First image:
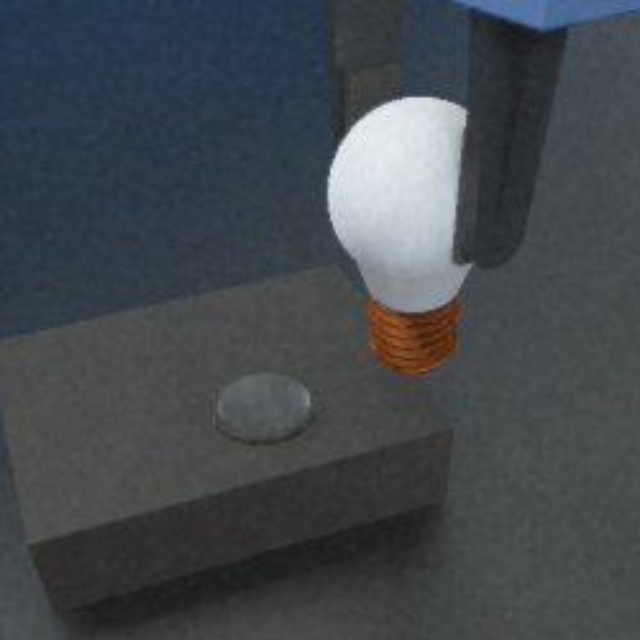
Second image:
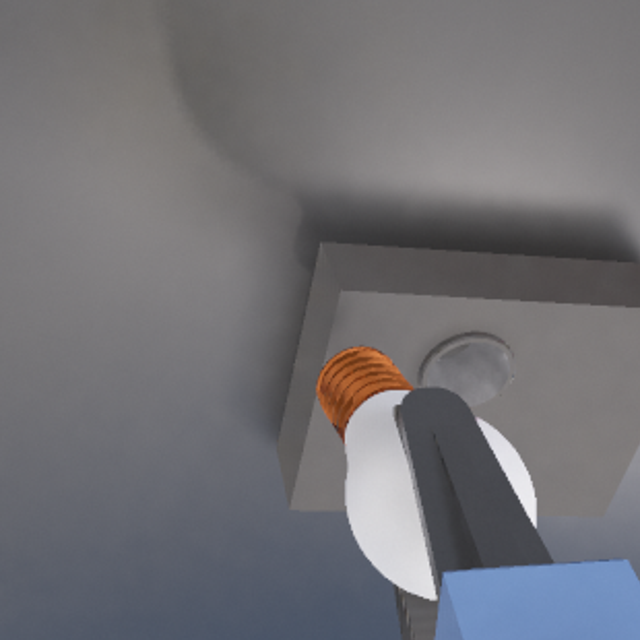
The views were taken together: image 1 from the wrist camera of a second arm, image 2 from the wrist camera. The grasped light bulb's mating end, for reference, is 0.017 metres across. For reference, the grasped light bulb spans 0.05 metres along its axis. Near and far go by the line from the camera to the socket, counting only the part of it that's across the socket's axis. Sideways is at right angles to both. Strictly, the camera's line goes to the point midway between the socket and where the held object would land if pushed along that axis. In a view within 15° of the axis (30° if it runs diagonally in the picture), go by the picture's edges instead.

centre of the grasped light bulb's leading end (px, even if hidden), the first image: (412, 343)
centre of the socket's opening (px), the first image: (263, 402)
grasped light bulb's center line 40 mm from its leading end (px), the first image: (416, 169)
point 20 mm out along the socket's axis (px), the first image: (255, 318)
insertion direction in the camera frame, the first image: [0.04, 0.69, 0.73]
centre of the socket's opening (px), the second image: (468, 376)
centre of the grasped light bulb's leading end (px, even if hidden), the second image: (354, 381)
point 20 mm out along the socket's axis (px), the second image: (507, 442)
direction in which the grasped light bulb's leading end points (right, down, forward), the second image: [-0.19, -0.31, 0.93]
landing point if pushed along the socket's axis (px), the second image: (343, 351)
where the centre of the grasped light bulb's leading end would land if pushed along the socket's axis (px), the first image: (410, 382)
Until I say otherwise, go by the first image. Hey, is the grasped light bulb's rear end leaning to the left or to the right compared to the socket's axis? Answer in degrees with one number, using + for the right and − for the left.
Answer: -2
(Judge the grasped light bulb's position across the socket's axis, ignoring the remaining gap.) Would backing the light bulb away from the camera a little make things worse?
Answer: Yes
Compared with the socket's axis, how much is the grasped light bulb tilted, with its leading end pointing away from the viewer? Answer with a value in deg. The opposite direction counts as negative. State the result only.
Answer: +11
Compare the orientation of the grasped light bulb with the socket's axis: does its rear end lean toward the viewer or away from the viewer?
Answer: toward
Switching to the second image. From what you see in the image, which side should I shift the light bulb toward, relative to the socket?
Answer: The right
